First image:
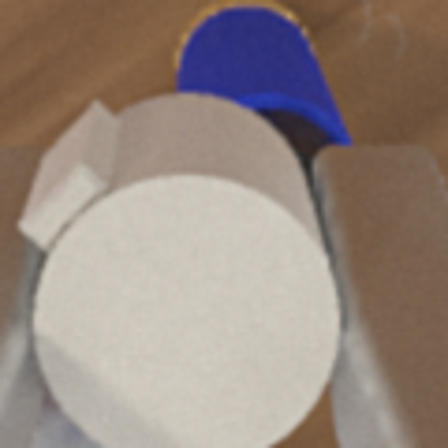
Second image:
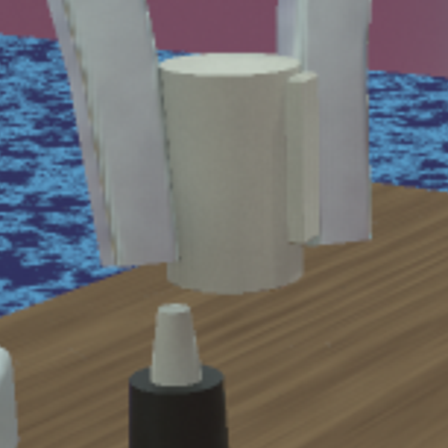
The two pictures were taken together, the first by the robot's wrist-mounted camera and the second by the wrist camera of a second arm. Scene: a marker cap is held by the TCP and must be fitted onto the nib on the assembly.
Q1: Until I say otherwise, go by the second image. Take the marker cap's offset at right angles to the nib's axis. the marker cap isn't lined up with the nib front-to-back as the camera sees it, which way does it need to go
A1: back, away from the camera
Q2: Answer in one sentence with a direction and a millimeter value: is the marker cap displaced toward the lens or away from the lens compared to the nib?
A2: It is displaced 2 mm toward the lens.
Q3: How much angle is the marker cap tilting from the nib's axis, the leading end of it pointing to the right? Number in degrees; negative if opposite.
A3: 0
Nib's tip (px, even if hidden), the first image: [281, 257]
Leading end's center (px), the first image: [186, 214]
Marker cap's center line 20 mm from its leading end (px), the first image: [186, 280]
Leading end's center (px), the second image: [235, 275]
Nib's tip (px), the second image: [173, 308]
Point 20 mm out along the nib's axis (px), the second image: [169, 176]
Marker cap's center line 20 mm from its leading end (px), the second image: [231, 140]
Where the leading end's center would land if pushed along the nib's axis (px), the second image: [236, 311]
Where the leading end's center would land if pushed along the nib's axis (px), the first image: [186, 199]
